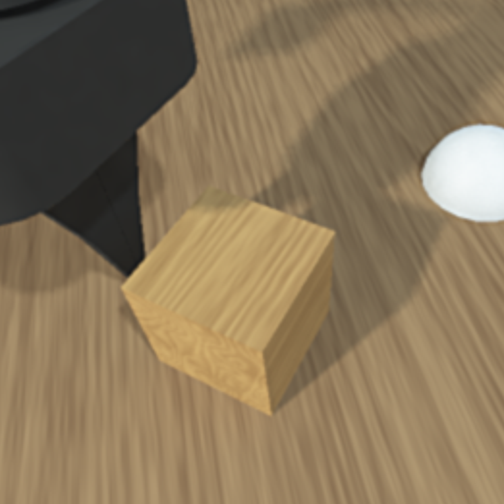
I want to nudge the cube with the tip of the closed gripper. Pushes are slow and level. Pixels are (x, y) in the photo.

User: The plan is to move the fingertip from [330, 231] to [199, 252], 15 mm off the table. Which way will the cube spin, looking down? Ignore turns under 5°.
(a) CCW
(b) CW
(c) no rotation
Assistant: a
